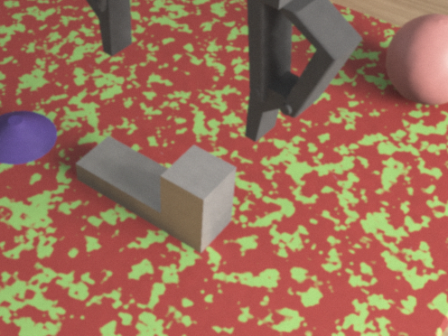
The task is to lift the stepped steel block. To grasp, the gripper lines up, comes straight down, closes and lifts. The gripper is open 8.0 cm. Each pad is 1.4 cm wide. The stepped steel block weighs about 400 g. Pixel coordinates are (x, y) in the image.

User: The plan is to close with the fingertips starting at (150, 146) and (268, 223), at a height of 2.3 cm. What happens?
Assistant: It's held firmly, and lifts cleanly.
